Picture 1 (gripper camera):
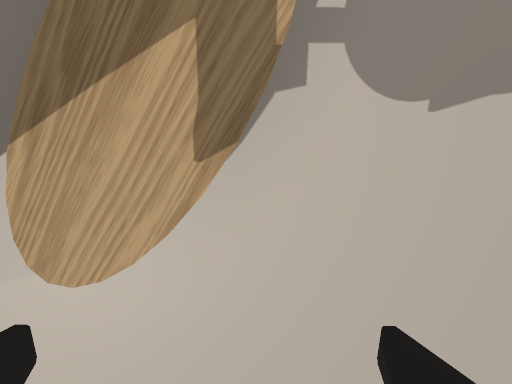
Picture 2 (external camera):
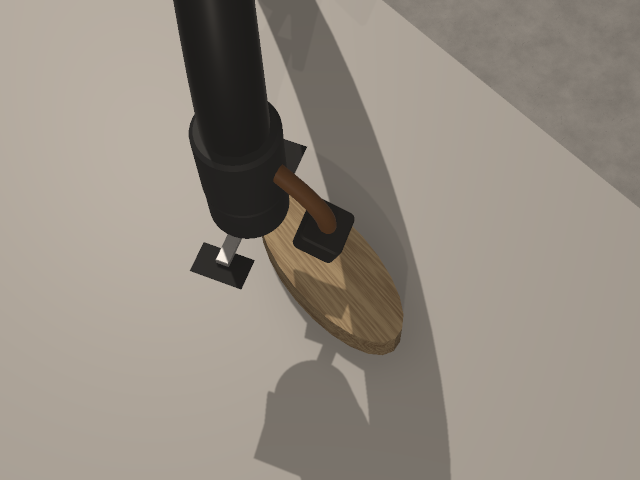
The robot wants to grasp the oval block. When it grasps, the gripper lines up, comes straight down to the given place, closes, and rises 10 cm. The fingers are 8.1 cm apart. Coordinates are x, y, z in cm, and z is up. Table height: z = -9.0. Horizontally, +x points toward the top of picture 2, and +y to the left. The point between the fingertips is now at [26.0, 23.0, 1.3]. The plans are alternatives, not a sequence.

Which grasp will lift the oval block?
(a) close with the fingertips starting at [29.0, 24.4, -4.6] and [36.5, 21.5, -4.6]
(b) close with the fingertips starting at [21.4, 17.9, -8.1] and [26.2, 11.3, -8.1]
(b)

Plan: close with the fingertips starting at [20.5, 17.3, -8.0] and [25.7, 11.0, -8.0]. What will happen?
It's held firmly, and lifts cleanly.

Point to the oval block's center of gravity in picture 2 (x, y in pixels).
[328, 268]

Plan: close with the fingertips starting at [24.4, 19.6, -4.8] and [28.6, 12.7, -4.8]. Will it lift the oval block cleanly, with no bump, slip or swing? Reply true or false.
false

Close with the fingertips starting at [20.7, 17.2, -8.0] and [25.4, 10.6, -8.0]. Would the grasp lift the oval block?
Yes.

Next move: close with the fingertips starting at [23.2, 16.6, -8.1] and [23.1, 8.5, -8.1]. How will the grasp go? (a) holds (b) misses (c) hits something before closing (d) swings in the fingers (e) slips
c

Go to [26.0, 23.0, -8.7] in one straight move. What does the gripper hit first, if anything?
The oval block

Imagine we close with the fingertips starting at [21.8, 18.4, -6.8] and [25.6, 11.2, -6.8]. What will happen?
It's held firmly, and lifts cleanly.

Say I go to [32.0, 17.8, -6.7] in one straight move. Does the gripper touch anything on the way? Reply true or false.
true

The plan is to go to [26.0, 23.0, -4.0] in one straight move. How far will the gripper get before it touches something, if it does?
All the way

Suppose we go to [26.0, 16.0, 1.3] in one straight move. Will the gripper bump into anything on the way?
No
